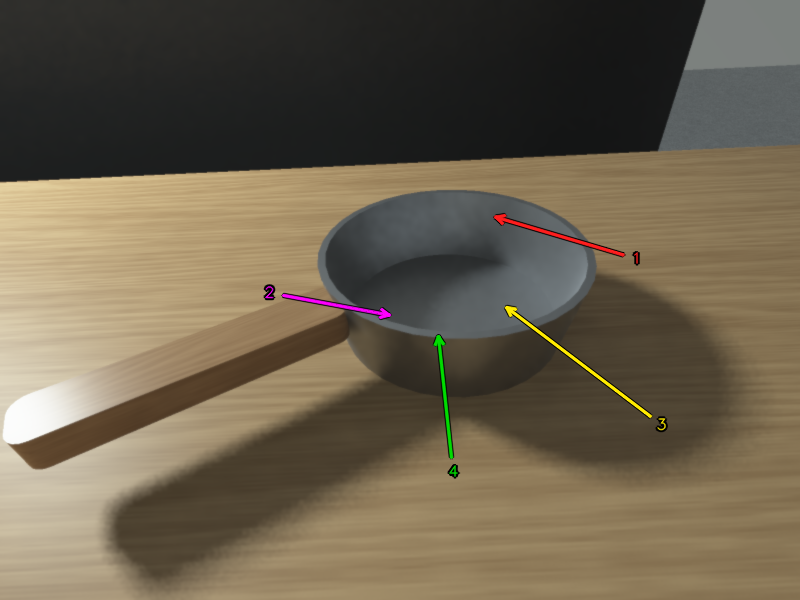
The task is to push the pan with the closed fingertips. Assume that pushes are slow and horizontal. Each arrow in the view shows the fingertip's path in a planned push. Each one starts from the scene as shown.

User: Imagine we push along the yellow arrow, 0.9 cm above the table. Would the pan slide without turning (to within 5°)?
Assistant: No

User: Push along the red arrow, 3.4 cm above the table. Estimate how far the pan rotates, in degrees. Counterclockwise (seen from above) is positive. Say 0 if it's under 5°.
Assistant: 35
